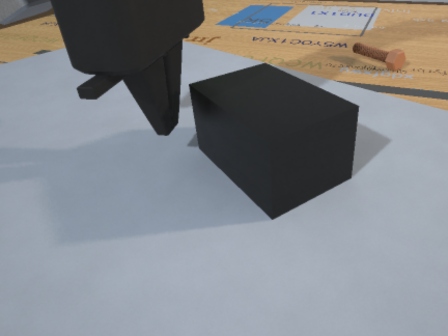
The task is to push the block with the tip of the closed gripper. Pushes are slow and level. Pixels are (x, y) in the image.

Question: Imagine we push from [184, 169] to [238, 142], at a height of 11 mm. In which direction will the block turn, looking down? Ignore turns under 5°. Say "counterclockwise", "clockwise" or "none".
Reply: clockwise
